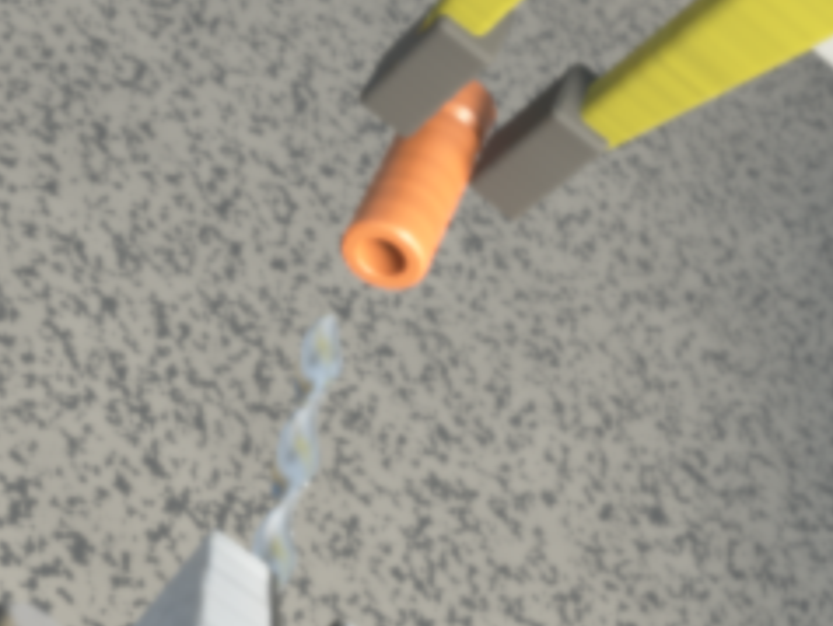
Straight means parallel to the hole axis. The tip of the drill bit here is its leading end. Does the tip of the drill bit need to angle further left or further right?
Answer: Further right

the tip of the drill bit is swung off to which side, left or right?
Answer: left

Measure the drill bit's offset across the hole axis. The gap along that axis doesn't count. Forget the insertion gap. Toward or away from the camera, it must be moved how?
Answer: Away from the camera

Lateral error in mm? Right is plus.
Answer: -1.5 mm

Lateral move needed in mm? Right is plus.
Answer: 1.5 mm

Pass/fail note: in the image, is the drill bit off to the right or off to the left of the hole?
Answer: Off to the left

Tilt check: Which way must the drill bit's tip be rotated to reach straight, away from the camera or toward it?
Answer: The tip must be rotated 4° away from the camera.
